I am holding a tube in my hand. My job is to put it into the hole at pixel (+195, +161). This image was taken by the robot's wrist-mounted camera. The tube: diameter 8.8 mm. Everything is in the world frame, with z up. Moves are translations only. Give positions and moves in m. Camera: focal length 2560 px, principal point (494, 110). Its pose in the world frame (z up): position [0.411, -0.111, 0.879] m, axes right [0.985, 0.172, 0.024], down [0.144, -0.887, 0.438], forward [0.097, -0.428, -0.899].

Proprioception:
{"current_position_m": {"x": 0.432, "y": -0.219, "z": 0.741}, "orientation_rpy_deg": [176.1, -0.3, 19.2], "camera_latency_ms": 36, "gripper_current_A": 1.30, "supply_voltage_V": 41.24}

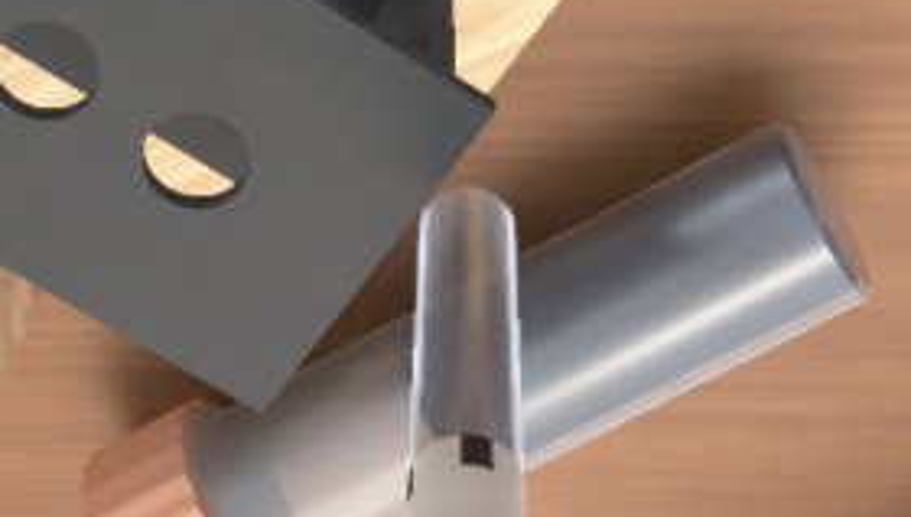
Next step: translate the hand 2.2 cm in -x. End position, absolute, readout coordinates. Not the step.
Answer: {"x": 0.410, "y": -0.219, "z": 0.741}
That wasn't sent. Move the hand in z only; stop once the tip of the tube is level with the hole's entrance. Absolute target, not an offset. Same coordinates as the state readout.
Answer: {"x": 0.432, "y": -0.219, "z": 0.734}
